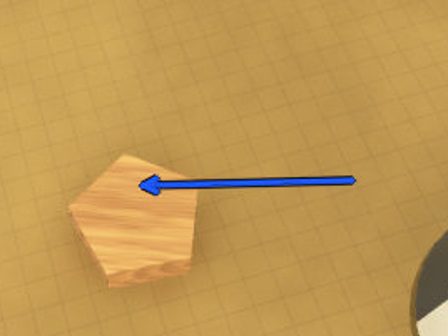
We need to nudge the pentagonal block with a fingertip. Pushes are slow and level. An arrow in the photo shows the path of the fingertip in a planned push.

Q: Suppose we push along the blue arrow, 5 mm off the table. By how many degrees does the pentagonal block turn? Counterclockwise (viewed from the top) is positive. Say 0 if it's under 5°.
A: 48

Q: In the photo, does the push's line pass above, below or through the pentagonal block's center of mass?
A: Above it

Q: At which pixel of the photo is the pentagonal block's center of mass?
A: (138, 222)

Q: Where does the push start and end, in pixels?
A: From (352, 180) to (143, 185)
